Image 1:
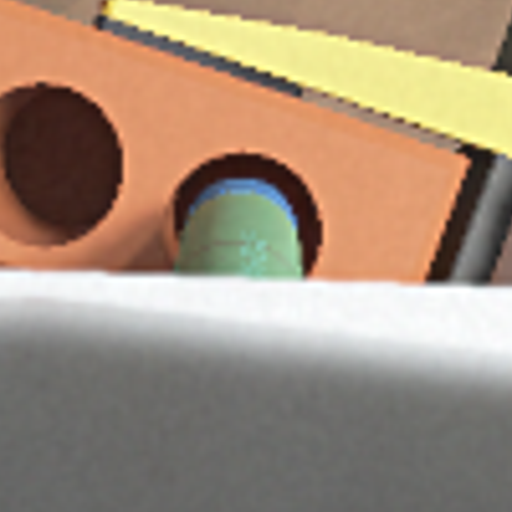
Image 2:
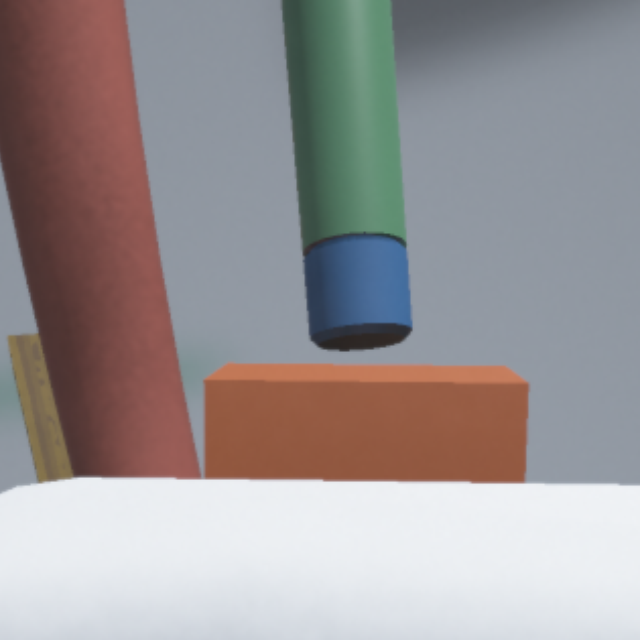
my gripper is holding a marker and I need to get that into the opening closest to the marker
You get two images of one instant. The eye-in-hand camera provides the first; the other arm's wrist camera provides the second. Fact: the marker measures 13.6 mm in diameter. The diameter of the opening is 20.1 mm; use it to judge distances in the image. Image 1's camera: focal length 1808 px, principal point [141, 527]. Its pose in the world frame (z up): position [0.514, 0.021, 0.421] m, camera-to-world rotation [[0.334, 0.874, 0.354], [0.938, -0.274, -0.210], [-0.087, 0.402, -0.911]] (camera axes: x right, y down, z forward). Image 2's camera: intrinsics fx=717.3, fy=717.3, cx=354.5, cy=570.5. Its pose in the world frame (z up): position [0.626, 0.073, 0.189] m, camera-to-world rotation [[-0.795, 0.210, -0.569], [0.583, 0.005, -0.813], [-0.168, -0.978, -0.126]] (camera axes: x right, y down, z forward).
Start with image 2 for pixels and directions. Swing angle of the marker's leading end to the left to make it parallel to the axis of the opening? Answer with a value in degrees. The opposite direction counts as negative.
5.3
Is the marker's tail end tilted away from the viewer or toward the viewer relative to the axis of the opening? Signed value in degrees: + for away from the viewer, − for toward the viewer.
-1.4
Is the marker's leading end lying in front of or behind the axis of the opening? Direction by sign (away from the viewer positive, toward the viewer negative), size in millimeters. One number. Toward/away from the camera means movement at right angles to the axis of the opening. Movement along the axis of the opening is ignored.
0.3
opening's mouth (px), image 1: [241, 234]
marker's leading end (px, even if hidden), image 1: [240, 233]
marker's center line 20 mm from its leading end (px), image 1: [238, 264]
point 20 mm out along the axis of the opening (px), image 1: [240, 247]
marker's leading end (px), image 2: [361, 342]
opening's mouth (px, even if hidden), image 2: [357, 394]
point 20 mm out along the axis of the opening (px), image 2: [359, 237]
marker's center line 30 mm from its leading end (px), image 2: [343, 99]
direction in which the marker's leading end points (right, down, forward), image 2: [0.08, 0.99, 0.13]
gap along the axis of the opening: 6.8 mm
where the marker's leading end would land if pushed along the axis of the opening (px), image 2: [360, 394]
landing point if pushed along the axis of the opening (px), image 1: [240, 229]
